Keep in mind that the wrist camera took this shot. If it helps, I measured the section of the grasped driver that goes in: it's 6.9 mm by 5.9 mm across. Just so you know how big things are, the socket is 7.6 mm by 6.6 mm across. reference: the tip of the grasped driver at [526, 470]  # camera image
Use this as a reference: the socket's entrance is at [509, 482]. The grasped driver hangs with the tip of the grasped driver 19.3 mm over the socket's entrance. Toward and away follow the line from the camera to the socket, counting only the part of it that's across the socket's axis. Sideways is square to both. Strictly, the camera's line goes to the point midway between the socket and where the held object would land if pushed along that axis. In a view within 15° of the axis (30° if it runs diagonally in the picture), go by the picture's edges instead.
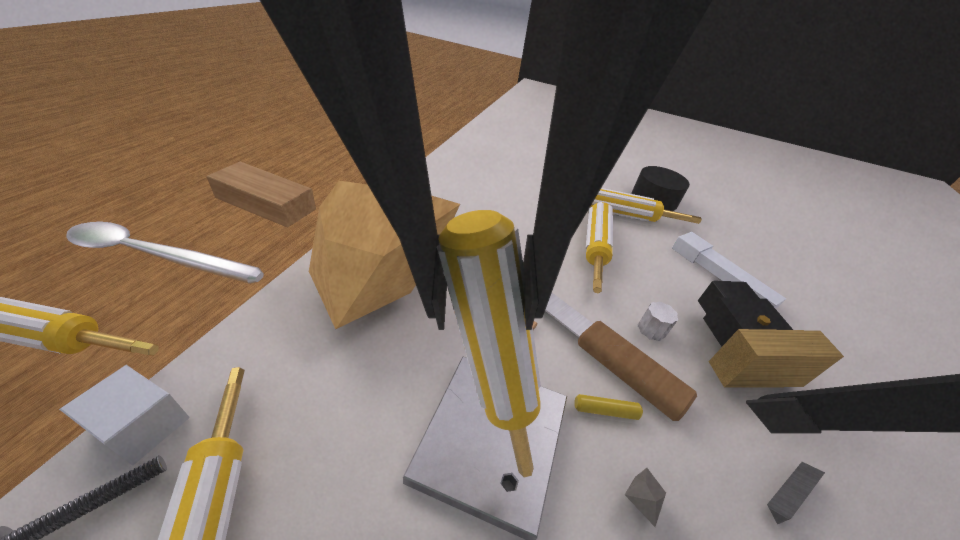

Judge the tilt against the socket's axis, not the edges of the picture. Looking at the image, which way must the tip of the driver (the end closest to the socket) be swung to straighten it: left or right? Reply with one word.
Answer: left

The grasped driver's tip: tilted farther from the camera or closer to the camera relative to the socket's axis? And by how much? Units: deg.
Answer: closer, 1 degree

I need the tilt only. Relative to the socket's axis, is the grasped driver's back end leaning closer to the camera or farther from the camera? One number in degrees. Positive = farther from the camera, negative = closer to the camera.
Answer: 1

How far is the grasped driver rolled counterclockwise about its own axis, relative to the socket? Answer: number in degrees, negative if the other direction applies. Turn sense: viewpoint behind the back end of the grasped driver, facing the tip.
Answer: -1
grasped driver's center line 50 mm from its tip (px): [510, 393]
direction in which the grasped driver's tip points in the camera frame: [0.18, 0.84, 0.52]
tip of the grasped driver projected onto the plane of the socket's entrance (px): [518, 486]
